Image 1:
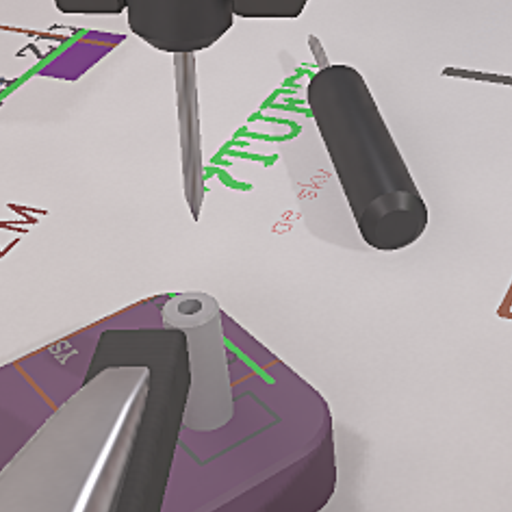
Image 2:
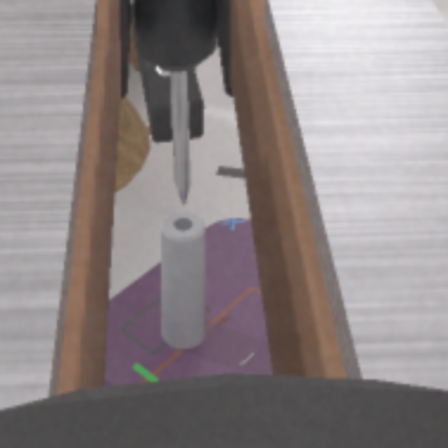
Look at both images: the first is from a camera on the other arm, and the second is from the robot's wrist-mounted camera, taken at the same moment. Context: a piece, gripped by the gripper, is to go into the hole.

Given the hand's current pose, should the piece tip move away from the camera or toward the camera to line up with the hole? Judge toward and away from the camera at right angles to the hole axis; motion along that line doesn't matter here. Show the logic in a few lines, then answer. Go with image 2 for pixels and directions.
Image 2: bottom at (183, 204), hole at (183, 224)
Image 1: bottom at (196, 220), hole at (189, 306)
Let g be the gap along the axis, d the offset away from image 2's camera, and s the offset to the right in image 2
s ≈ 0.1 mm
In image 2 it looks 2.3 mm out along the axis: 0.82 g + 0.57 d = 2.3
In image 1 it looks 9.7 mm out along the axis: 0.79 g - 0.57 d + 0.22 s = 9.7
Solving: g = 7.4 mm, d = -6.7 mm
Answer: away

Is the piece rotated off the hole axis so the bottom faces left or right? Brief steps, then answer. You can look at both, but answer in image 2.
Bottom at (183, 204)
20 mm back along its center line: (178, 70)
If it were straight, that would be at (183, 63)
The difference has a component of 5.3 px left
At about 7.46 px/mm, that's 5.3 / 7.46 = 0.7 mm
Its top leans asin(0.7 / 20) = 2° that way, so its bottom points right
Answer: right

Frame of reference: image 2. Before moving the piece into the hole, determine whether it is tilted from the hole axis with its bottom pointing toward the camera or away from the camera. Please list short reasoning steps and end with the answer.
Bottom at (183, 204)
20 mm back along its center line: (178, 70)
If it were straight, that would be at (183, 63)
The difference has a component of 6.8 px toward the camera
At about 3.63 px/mm, that's 6.8 / 3.63 = 1.9 mm
Its top leans asin(1.9 / 20) = 5° that way, so its bottom points away from the camera
Answer: away

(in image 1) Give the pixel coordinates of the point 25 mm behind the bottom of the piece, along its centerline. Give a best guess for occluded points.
(180, 12)

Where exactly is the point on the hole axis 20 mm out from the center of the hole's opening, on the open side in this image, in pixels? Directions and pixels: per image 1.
(165, 157)

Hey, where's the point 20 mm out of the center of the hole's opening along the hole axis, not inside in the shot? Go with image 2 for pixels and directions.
(182, 90)

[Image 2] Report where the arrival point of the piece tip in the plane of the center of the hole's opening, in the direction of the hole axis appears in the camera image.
(184, 256)

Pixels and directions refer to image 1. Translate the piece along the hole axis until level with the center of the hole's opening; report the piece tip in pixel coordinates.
(204, 271)

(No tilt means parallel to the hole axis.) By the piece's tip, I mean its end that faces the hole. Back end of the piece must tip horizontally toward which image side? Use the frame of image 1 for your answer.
Left

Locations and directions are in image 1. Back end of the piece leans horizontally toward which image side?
Right

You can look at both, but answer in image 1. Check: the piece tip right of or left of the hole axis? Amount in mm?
right, 2.2 mm

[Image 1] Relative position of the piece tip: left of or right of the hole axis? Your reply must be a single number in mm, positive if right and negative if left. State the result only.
2.2
